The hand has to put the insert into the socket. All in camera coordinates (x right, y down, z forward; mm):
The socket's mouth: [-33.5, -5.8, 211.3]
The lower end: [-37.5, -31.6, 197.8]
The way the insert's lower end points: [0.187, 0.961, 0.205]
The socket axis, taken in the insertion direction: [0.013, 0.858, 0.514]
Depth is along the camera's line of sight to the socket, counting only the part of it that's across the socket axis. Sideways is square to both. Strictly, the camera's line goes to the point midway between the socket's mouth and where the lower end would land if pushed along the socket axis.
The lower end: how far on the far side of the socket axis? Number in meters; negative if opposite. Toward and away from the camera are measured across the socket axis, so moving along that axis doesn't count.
+0.0023

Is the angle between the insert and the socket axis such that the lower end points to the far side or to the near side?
near side

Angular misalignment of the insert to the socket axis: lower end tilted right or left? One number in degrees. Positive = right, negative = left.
+6.3

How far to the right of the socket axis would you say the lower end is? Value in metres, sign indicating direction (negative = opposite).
-0.0032
